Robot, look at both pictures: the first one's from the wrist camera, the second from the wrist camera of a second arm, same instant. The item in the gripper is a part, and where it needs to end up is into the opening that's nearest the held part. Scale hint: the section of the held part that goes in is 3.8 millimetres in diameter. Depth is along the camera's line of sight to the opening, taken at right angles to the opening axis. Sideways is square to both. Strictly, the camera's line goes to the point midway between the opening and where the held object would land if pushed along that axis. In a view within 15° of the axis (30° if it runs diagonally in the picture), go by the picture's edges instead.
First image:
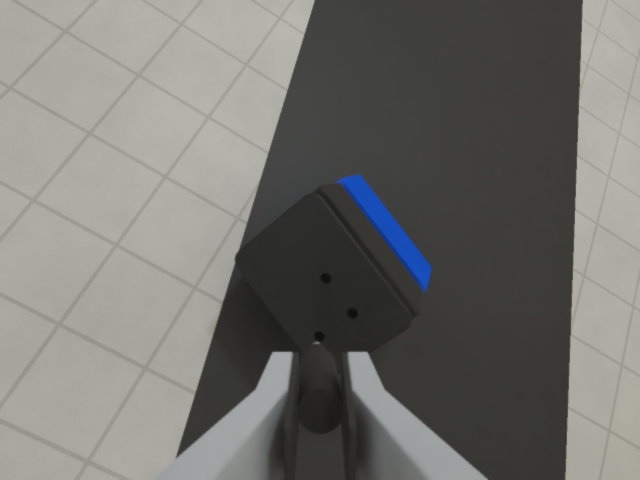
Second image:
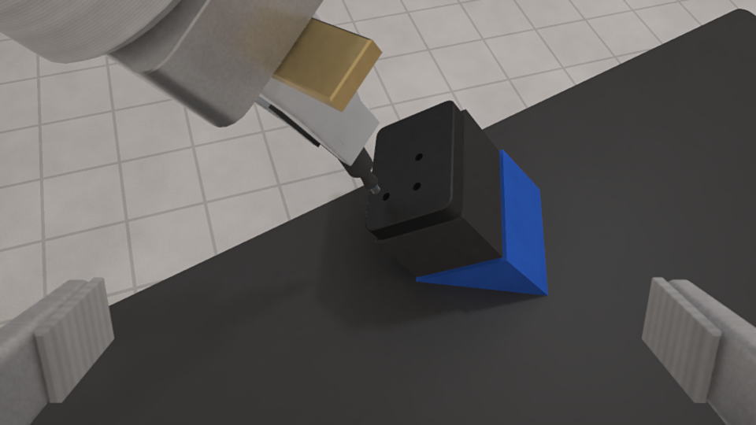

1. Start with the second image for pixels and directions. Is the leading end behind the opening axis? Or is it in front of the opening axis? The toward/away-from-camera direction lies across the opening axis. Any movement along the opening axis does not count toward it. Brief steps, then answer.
The second image: leading end at (376,190), opening at (385,196)
The first image: leading end at (316,346), opening at (319,336)
Let g be the gap along the axis, d the offset away from the second image's camera, and s the offset downward in the second image
s ≈ 0.9 mm
In the second image it looks 5.2 mm out along the axis: 0.77 g + 0.64 d = 5.2
In the first image it looks 1.4 mm across the axis (right is positive): -0.92 d + 0.38 s = 1.4
Solving: g = 7.7 mm, d = -1.1 mm
Answer: in front
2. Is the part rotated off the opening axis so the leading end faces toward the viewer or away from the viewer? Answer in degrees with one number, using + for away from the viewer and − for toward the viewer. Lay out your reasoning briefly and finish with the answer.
Leading end at (376,190)
20 mm back along its center line: (360,167)
If it were straight, that would be at (349,166)
The difference has a component of 6.7 px toward the viewer
At about 1.34 px/mm, that's 6.7 / 1.34 = 5.0 mm
Its rear end leans asin(5.0 / 20) = 14° that way, so its leading end points away from the viewer
Answer: 14
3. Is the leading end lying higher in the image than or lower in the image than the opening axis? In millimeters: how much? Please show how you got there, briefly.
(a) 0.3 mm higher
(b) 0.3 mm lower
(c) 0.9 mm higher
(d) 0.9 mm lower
Leading end at (376,190), opening at (385,196)
Gap along the axis ≈ 7.7 mm
Pushed straight in, it lands at (385,199)
Its miss has a component of 1.9 px toward the bottom of the picture
Scale that way ≈ 2.13 px/mm
Offset = 1.9 / 2.13 = 0.9 mm
Answer: d
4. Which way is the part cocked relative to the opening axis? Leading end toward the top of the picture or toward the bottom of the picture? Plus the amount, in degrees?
down, 9°
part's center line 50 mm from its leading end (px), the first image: (320,402)
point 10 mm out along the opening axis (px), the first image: (312,346)
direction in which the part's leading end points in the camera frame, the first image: [-0.02, -0.05, 1.00]
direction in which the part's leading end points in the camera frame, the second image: [0.34, 0.48, 0.81]
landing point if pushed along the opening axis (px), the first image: (321,339)
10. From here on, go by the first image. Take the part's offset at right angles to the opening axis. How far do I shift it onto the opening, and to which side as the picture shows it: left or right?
1.0 mm to the left
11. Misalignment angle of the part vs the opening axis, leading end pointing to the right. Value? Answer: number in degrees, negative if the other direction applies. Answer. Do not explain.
-16
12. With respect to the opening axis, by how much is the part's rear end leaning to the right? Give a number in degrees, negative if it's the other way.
16
